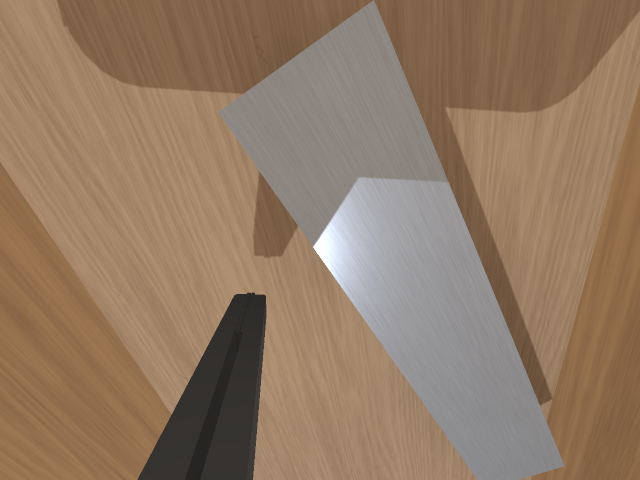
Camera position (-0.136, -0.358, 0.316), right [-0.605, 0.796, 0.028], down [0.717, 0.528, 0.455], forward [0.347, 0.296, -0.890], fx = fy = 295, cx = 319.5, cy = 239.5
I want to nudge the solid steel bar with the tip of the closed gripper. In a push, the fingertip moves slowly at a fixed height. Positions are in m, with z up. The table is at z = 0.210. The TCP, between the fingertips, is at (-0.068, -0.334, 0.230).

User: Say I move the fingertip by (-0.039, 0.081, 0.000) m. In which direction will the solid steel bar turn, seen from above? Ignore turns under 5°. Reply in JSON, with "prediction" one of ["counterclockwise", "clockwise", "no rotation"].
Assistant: {"prediction": "clockwise"}

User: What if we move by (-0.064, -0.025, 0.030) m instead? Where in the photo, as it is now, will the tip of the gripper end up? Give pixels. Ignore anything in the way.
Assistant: (289, 102)

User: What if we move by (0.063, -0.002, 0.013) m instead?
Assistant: (159, 423)
